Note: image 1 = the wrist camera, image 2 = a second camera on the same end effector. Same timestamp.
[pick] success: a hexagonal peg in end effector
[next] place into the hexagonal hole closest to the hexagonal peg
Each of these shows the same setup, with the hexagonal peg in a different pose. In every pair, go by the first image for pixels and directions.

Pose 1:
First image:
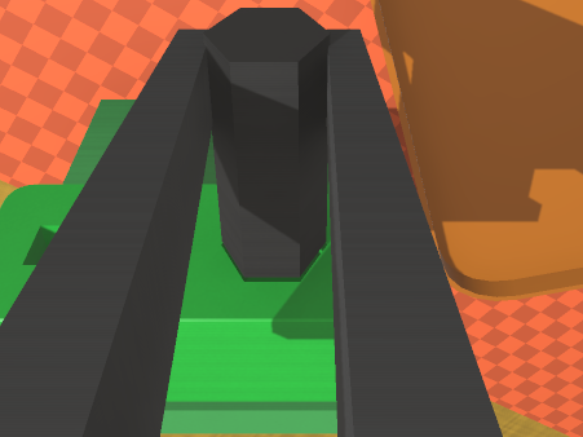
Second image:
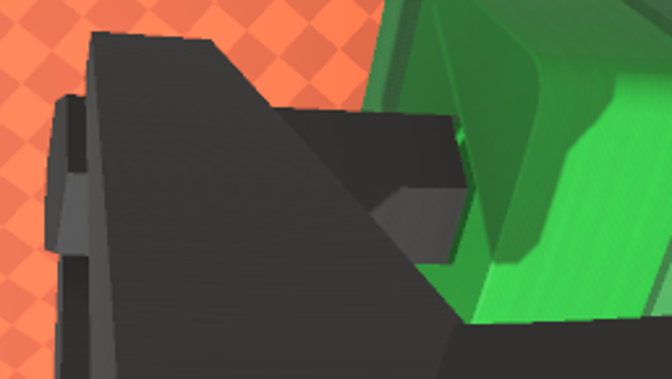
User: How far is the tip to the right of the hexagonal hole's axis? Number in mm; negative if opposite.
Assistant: 0.0
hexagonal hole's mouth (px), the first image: (274, 244)
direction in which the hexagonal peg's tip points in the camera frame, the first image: [0.00, 0.86, 0.51]

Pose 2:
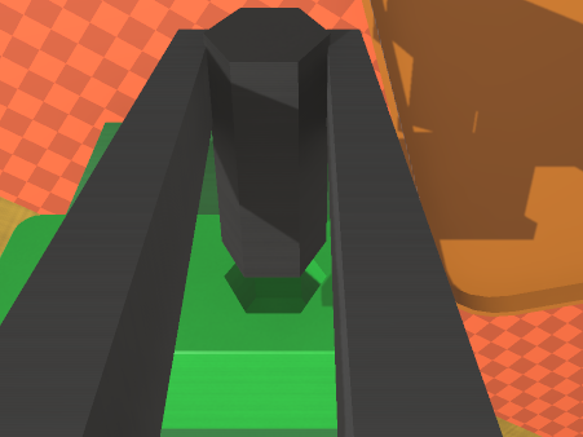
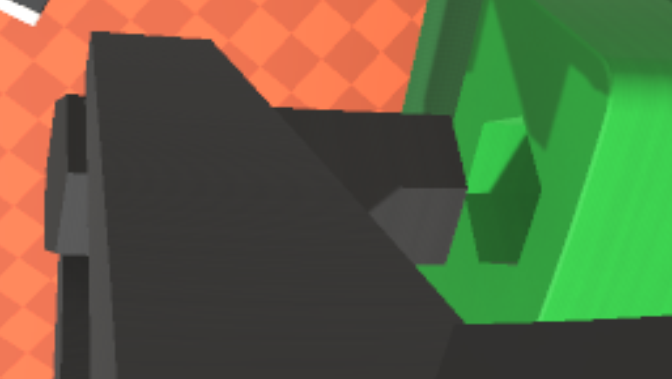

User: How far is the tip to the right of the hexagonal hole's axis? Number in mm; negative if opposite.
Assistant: 0.0
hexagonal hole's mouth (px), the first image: (275, 276)
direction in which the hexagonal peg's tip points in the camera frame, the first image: [0.00, 0.86, 0.51]

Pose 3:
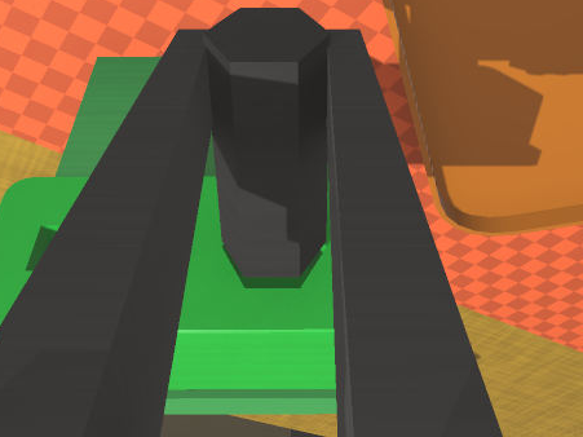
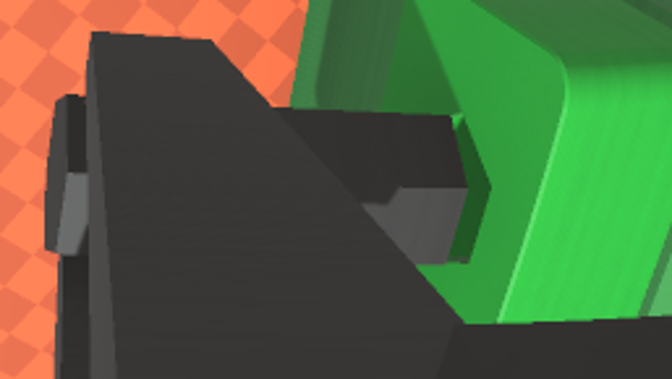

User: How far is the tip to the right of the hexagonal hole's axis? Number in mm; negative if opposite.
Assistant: 0.0
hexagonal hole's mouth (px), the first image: (274, 246)
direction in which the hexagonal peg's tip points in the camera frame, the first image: [0.00, 0.86, 0.51]

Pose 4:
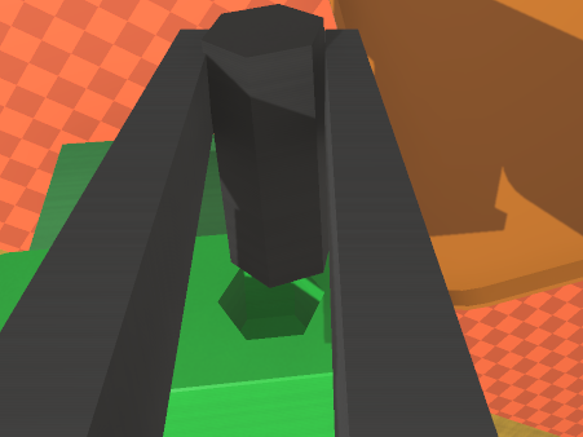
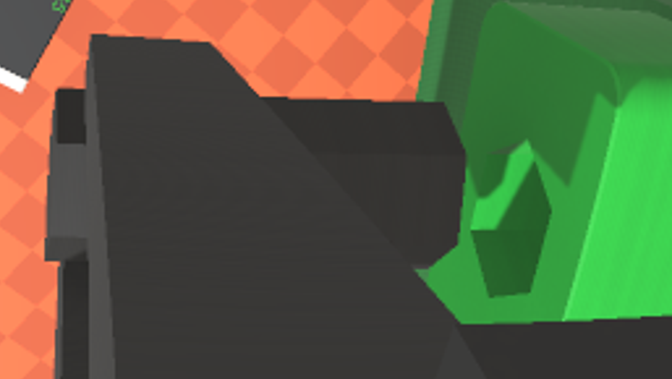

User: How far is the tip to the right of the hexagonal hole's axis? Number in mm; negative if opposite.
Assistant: +2.8
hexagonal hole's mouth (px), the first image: (271, 296)
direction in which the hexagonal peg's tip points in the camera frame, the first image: [0.05, 0.89, 0.46]
